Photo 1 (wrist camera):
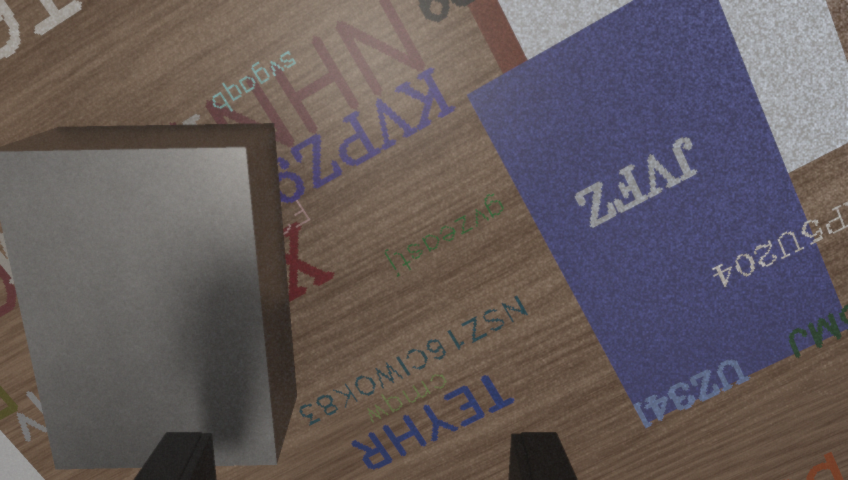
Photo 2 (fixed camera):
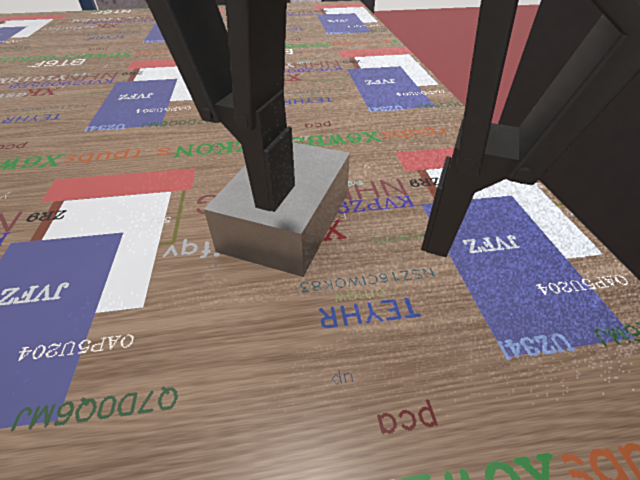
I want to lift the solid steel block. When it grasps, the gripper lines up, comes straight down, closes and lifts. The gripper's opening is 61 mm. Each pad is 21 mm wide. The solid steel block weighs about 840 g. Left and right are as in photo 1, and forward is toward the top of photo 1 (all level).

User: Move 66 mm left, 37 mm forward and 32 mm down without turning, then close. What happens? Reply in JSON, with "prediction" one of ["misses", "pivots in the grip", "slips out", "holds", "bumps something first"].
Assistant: {"prediction": "bumps something first"}

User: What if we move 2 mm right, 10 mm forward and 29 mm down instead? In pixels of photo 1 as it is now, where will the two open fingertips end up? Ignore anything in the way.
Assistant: (252, 364) and (500, 365)

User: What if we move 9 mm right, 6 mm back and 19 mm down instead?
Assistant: (279, 442) and (534, 442)
